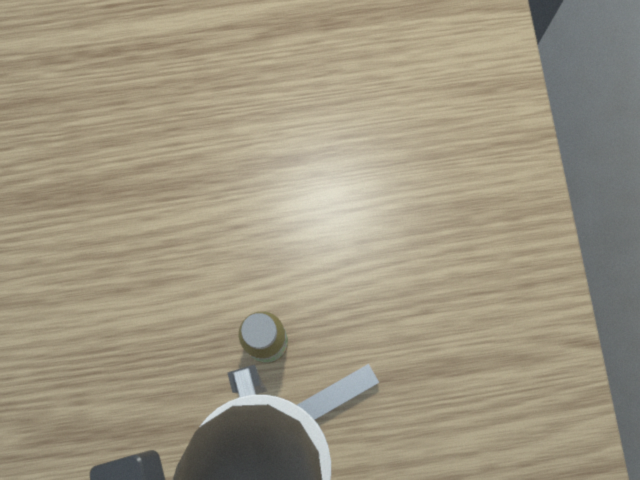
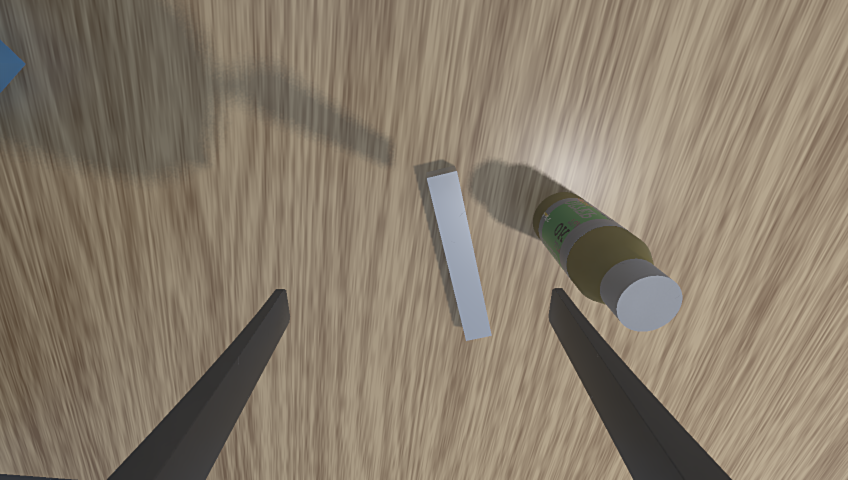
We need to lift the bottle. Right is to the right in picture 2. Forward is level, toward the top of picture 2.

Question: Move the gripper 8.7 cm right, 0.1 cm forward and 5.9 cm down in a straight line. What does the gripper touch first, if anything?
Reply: The bottle
